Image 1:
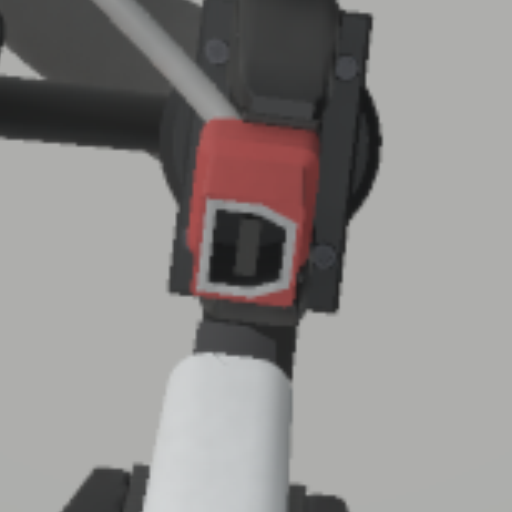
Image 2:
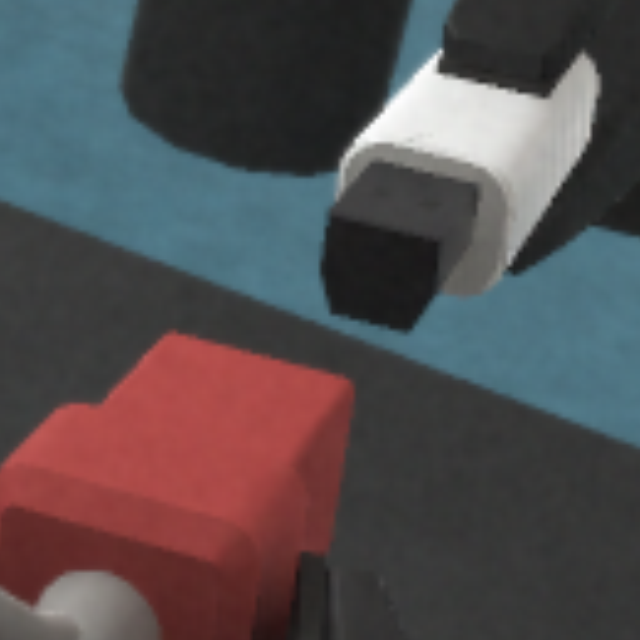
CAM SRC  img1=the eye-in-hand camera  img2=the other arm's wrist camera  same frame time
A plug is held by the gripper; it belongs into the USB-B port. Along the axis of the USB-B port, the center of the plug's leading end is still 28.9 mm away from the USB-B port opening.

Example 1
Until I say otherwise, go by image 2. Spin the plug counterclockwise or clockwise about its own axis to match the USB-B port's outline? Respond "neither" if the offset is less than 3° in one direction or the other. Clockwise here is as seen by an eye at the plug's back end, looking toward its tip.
neither
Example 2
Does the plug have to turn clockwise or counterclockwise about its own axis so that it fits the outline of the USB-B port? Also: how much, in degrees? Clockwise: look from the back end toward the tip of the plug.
0.0°
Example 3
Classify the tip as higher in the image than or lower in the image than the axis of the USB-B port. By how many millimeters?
0.0 mm
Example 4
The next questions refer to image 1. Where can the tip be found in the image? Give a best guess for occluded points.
[233, 364]
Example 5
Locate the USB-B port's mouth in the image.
[247, 250]
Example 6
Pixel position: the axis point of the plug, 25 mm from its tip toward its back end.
[217, 497]
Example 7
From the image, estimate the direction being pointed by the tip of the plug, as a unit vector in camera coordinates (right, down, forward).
[0.04, -0.22, 0.97]
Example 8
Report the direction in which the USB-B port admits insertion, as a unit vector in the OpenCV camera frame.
[0.04, -0.22, 0.97]
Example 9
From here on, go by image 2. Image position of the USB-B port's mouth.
[245, 443]
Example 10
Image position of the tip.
[376, 275]
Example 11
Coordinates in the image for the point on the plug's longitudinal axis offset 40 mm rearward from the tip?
[505, 108]
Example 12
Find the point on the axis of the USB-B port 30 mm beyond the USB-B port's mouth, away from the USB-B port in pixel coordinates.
[380, 269]
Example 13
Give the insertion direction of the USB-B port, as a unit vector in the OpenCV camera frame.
[-0.29, 0.17, -0.94]
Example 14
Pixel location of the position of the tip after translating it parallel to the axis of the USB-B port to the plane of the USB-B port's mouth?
[245, 443]
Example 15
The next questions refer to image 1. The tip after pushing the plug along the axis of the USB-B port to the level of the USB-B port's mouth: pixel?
[247, 250]
